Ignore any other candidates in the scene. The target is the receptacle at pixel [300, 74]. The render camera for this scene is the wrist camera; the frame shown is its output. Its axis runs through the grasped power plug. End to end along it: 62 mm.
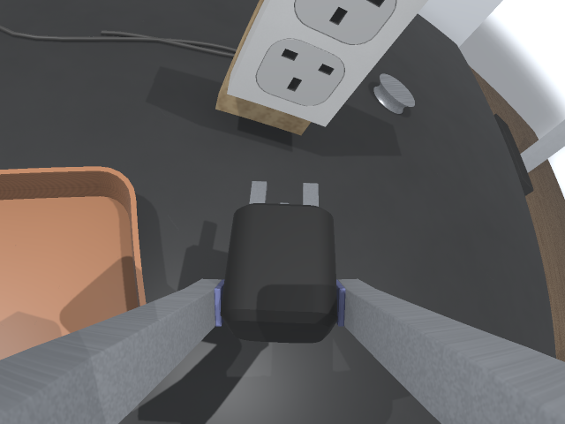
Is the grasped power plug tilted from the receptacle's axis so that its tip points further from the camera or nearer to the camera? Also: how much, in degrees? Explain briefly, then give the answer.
Tip at [284, 197]
50 mm back along its center line: [279, 303]
If it were straight, that would be at [285, 305]
The difference has a component of 2.3 px nearer to the camera
At about 0.65 px/mm, that's 2.3 / 0.65 = 3.5 mm
Its rear end leans asin(3.5 / 50) = 4° that way, so its tip points further from the camera
Answer: further, 4 degrees

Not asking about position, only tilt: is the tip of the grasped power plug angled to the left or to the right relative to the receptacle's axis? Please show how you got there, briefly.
Tip at [284, 197]
50 mm back along its center line: [279, 303]
If it were straight, that would be at [285, 305]
The difference has a component of 5.3 px to the left
At about 2.6 px/mm, that's 5.3 / 2.6 = 2.0 mm
Its rear end leans asin(2.0 / 50) = 2° that way, so its tip points to the right
Answer: right

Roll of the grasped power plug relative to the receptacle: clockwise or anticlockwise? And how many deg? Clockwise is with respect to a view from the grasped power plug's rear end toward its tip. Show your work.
Across its tip, its midline runs from [253, 196] to [315, 198]
Matched to the receptacle, that would run from [255, 188] to [311, 206]
So it's rolled about 24° anticlockwise
Answer: anticlockwise, 24 degrees

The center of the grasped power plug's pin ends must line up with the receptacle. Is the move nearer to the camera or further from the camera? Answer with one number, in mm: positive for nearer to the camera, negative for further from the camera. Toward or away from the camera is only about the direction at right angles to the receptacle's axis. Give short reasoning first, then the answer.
Tip at [284, 197], receptacle at [300, 74]
Gap along the axis ≈ 68.7 mm
Pushed straight in, it lands at [283, 100]
Its miss has a component of 25.1 px further from the camera
Scale that way ≈ 1.36 px/mm
Offset = 25.1 / 1.36 = 18.5 mm
Answer: +18.5
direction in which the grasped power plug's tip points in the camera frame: [0.04, -0.82, 0.56]
